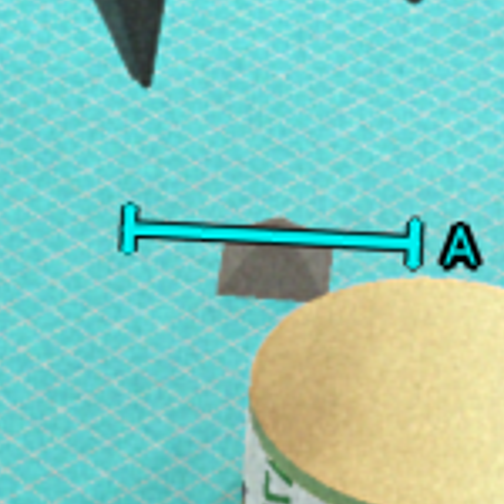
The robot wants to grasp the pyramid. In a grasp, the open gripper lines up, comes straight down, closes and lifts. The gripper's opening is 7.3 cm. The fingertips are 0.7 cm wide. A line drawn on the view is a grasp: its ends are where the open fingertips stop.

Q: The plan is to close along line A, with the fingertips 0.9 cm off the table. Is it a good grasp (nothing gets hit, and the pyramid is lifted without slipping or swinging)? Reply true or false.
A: false
